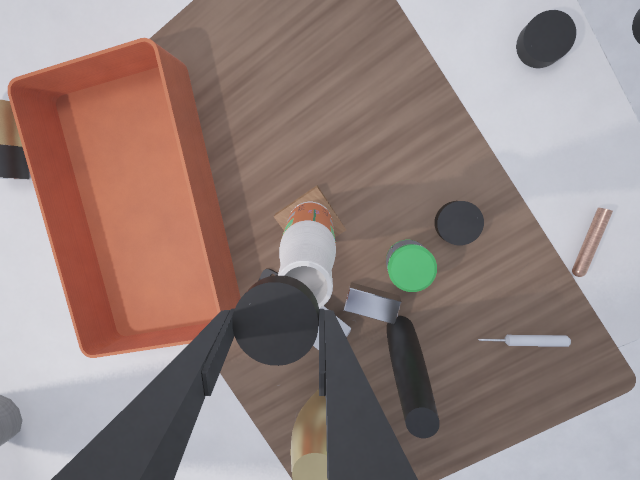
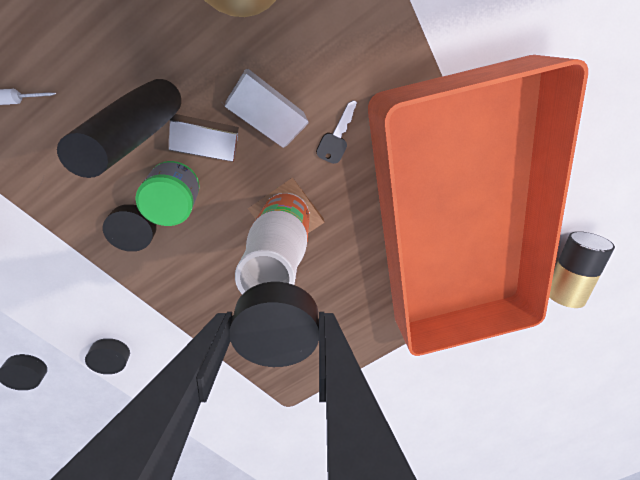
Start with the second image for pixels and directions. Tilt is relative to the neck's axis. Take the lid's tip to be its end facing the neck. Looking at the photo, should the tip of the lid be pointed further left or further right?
It should be pointed further right.

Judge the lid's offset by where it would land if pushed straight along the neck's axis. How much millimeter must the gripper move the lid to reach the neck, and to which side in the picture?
8.8 mm to the left

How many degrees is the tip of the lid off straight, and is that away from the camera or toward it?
10.9°, toward the camera
